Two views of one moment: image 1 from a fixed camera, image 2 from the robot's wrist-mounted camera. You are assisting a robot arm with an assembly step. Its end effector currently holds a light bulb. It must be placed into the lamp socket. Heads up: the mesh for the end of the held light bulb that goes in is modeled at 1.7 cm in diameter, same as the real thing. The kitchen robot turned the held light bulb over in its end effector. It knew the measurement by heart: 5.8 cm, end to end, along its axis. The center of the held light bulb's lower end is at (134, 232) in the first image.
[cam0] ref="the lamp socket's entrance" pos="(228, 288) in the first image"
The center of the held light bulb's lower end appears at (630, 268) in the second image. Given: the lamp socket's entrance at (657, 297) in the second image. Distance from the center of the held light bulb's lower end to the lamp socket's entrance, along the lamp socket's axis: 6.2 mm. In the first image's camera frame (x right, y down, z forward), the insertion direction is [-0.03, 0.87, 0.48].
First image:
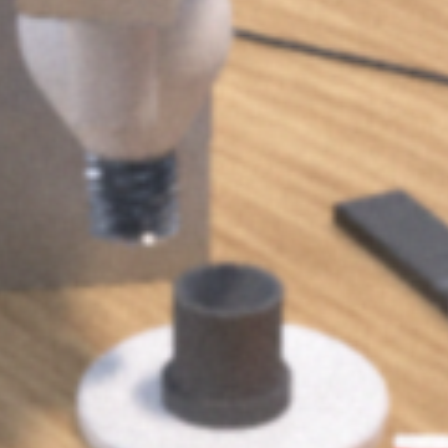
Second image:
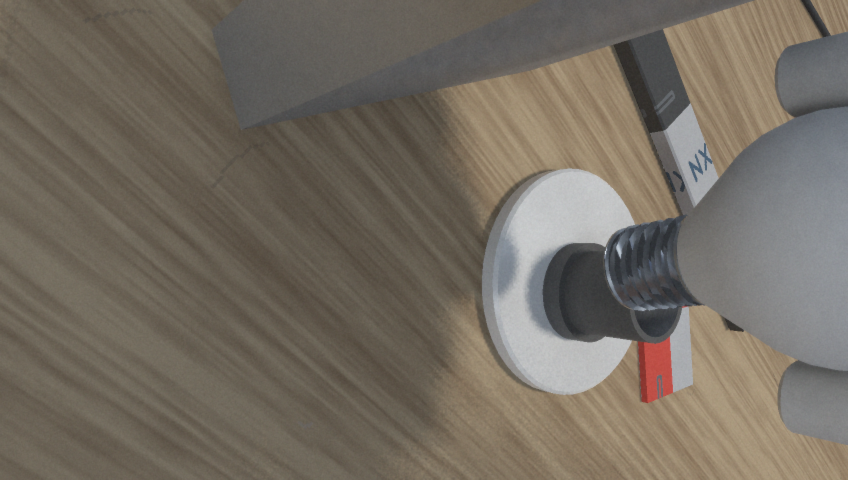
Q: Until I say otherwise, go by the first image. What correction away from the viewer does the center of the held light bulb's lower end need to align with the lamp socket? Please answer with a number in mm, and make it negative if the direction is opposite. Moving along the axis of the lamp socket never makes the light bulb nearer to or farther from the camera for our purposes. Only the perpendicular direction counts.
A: -9.9

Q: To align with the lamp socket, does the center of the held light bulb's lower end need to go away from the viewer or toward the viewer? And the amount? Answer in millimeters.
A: toward, 9.9 mm

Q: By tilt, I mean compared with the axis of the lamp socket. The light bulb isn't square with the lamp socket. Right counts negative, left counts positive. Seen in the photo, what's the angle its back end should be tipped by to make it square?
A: -2.4°

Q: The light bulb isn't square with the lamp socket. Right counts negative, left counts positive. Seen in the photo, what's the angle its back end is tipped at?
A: 2.4°

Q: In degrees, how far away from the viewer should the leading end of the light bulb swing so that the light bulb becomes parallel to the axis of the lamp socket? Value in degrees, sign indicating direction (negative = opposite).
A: +8.8

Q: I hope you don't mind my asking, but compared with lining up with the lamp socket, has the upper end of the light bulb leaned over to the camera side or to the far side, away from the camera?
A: Far side

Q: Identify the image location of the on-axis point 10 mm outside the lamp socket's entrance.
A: (229, 239)

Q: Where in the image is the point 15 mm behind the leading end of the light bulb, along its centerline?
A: (131, 154)

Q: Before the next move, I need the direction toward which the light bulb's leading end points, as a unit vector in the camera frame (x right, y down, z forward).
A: [0.02, 0.94, 0.35]

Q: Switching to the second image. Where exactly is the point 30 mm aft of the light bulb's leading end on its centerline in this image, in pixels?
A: (782, 247)

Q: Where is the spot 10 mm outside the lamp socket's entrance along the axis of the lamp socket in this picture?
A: (699, 300)

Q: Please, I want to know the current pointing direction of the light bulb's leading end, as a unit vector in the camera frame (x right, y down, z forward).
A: [-0.53, 0.15, 0.84]

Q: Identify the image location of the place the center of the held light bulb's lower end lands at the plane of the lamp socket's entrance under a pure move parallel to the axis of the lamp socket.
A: (604, 267)

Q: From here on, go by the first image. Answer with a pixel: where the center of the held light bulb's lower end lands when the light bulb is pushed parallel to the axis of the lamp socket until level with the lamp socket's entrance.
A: (134, 262)

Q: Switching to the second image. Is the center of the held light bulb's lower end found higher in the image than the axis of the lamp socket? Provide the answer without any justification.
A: yes

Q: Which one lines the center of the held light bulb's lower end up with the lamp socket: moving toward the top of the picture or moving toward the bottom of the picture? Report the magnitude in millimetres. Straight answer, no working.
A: down, 5.7 mm
